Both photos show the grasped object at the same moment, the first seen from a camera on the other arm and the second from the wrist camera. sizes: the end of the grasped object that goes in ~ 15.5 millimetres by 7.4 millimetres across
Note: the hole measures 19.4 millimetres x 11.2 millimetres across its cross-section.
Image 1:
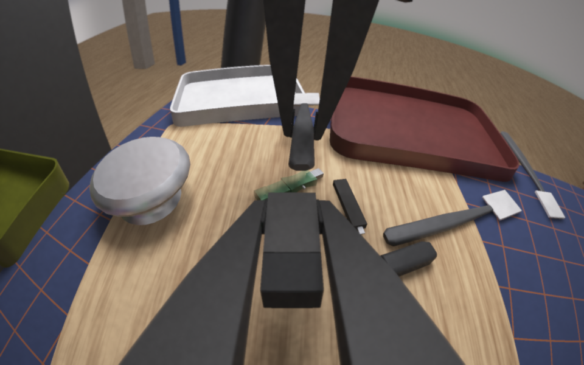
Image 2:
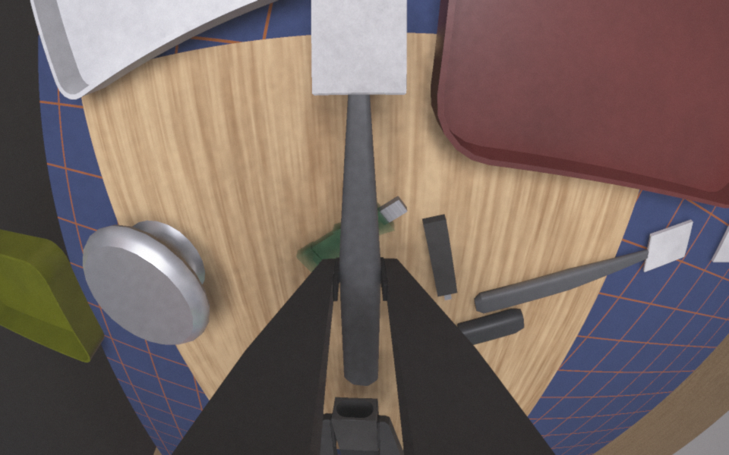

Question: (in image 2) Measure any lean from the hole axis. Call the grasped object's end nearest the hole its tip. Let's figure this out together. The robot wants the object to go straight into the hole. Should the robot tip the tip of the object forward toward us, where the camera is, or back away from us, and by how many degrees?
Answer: Back away from us, 6 degrees.

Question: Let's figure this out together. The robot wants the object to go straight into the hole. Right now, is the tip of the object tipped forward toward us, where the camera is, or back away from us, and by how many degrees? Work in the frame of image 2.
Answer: Forward toward us, 6 degrees.

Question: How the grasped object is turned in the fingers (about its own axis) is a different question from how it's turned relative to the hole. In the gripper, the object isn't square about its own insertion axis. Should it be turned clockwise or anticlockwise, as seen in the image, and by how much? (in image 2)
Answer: anticlockwise, 9°

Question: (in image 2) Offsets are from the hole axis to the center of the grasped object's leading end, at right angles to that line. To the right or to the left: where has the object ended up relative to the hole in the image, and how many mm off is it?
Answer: To the right, 5 mm

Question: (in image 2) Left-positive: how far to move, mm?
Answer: 5 mm

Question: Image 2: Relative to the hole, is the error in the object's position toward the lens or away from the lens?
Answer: Toward the lens

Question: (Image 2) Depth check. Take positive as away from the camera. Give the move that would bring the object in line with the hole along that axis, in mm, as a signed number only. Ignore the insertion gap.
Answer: +3

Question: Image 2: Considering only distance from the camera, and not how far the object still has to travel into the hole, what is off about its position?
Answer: It is too close to the camera

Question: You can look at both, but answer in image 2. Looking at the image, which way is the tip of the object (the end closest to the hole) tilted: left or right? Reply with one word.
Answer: left

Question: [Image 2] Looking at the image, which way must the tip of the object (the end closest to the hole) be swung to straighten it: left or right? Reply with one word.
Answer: right

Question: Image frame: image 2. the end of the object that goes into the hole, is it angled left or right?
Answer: left
